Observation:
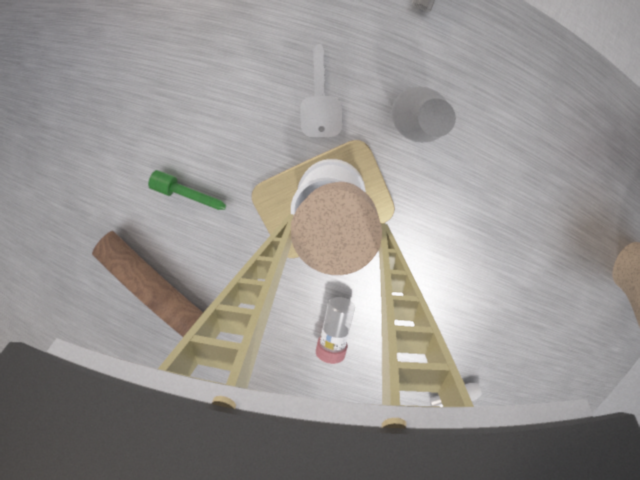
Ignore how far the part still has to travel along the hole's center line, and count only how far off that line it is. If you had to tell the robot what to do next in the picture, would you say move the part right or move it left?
I'd say move it left.
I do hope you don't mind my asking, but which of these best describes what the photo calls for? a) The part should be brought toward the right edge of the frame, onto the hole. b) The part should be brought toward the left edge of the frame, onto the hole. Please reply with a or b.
b
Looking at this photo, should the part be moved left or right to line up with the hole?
It should be moved left.
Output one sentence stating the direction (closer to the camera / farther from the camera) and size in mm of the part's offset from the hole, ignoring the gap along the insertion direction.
The part is 8.3 mm closer to the camera.
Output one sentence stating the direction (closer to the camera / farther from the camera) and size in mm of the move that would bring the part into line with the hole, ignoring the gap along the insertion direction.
Move it 8.3 mm farther from the camera.
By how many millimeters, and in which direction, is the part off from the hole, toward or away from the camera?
8.3 mm toward the camera
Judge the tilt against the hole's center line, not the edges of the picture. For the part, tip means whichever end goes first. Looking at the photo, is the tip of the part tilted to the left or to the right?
To the right.
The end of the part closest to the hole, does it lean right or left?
It leans right.
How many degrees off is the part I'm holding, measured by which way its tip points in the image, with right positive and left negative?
2°
